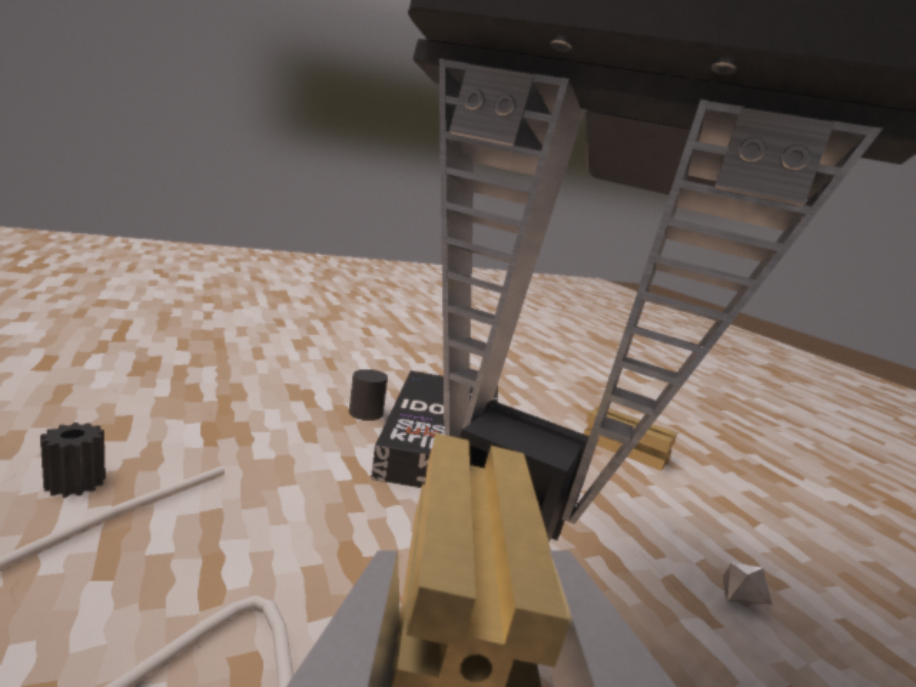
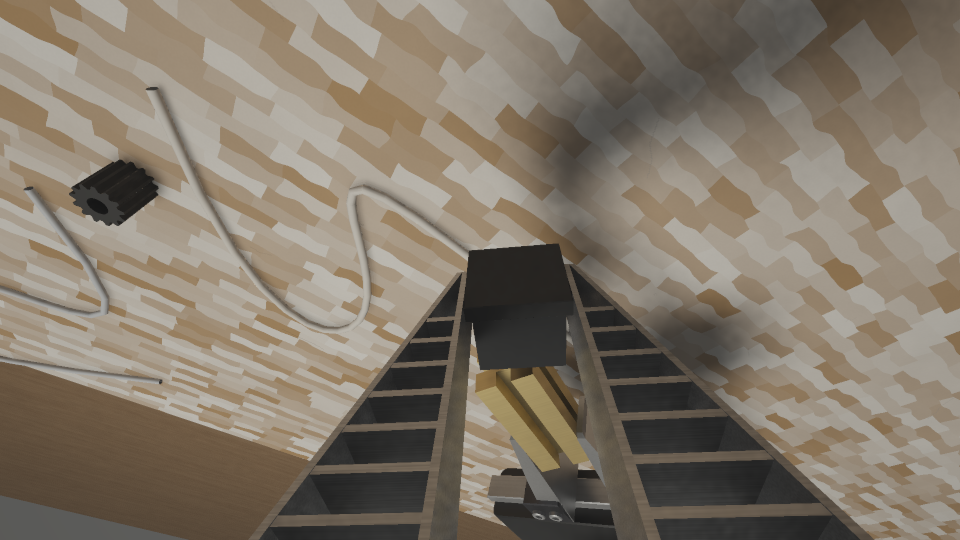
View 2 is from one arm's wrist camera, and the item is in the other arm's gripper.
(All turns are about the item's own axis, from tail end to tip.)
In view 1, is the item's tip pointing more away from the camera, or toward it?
Away
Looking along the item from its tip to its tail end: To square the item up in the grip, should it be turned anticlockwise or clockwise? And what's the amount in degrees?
Clockwise, 14 deg
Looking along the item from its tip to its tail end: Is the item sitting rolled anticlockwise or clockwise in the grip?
Anticlockwise
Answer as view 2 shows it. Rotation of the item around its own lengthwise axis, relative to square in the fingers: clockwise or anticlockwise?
Anticlockwise
